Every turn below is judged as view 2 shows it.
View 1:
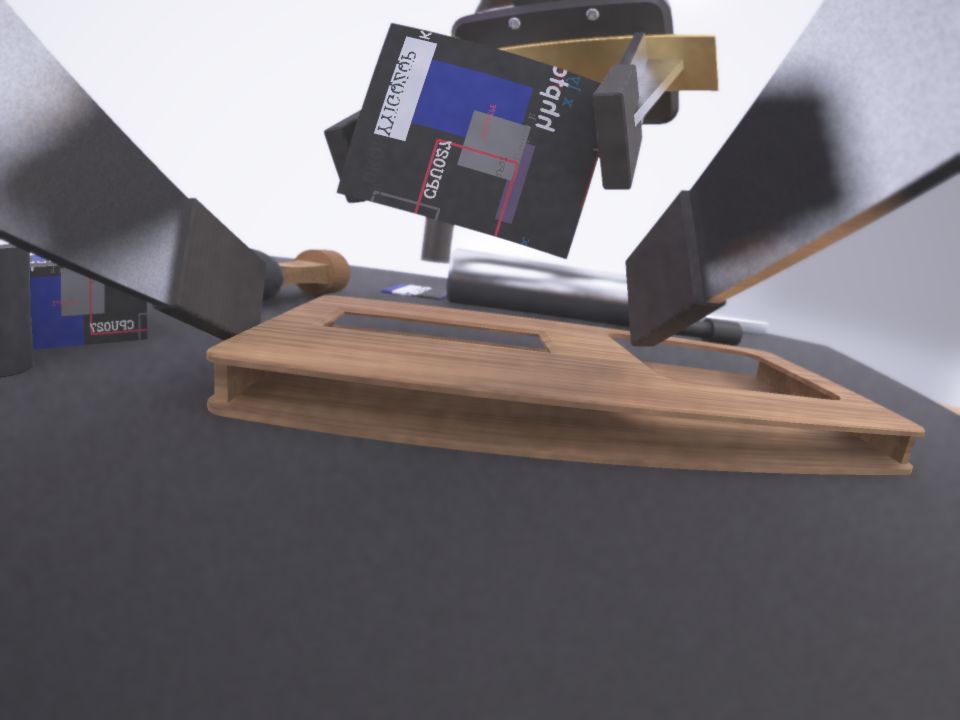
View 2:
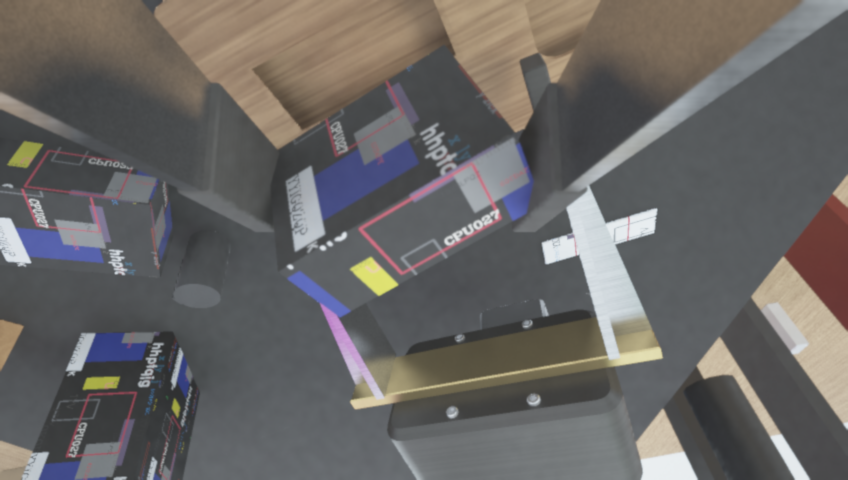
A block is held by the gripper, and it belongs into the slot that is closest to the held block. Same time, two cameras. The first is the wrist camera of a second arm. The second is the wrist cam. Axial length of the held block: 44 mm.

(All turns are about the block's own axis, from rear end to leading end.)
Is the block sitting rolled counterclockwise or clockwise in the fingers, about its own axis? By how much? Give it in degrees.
Counterclockwise, 26°
